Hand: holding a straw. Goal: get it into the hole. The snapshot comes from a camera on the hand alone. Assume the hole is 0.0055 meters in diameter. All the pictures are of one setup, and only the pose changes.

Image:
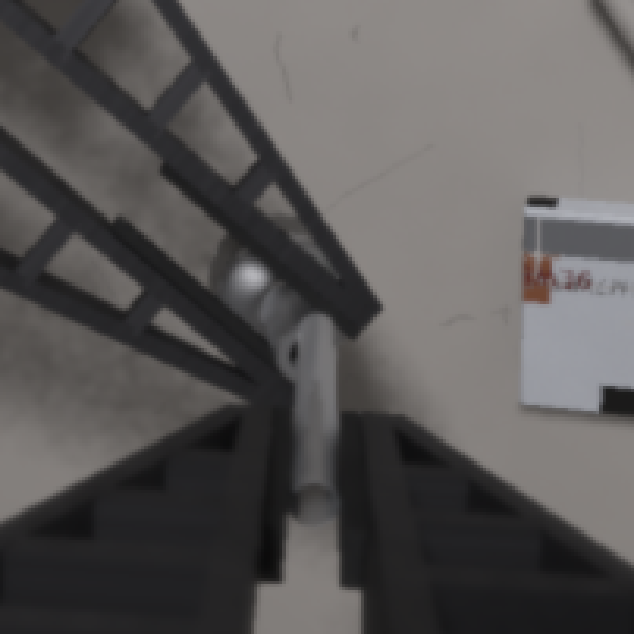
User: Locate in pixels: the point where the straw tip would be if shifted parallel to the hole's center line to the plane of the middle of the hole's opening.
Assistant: (308,312)

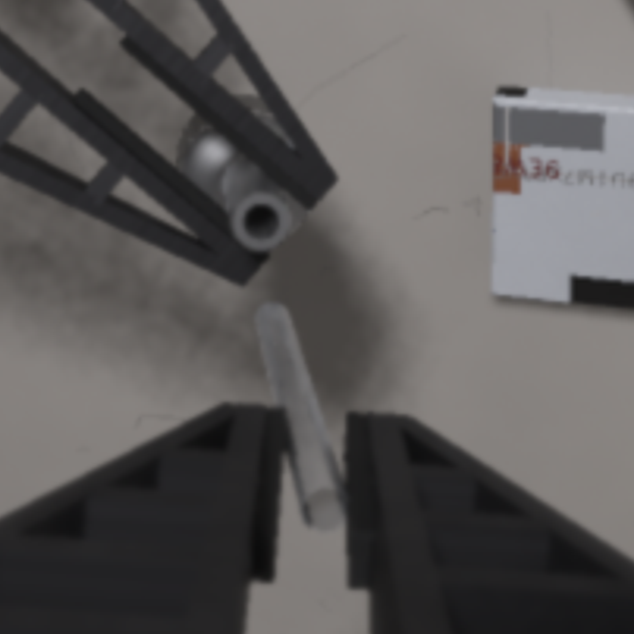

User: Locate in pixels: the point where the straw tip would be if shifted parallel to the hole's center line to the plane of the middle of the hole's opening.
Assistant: (261,279)
